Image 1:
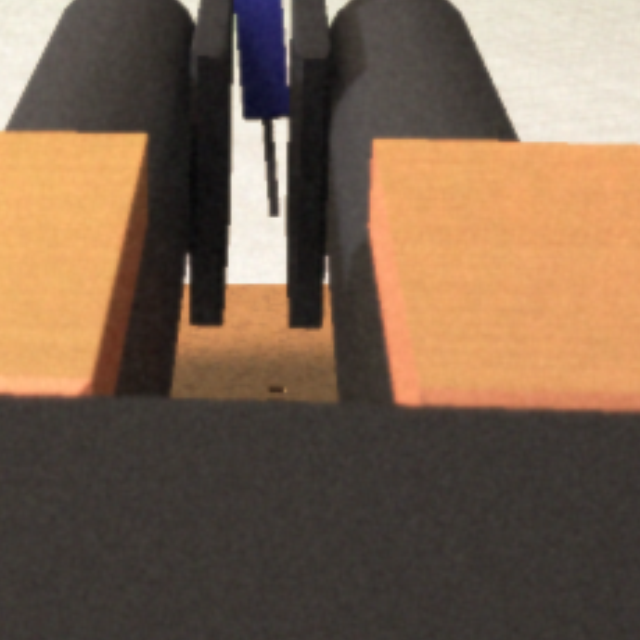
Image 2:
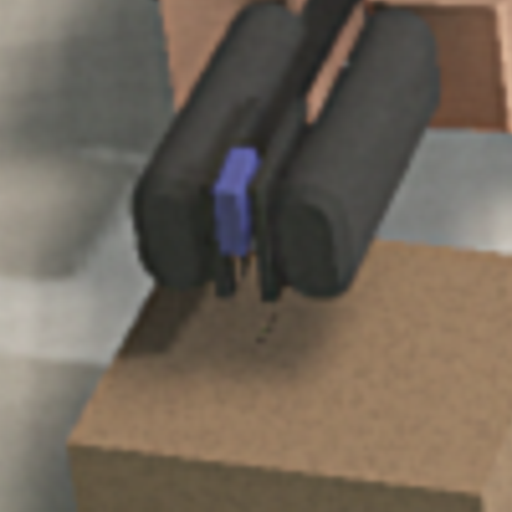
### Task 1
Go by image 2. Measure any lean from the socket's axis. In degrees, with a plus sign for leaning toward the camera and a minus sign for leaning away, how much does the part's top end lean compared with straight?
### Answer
+8°

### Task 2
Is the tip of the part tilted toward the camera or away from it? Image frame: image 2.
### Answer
away

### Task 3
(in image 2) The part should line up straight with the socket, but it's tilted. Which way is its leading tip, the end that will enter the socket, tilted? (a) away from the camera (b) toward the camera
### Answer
a

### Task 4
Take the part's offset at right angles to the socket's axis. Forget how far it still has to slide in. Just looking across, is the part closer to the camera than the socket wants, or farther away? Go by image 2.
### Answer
closer

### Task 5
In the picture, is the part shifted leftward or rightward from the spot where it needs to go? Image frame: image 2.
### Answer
It's shifted leftward.
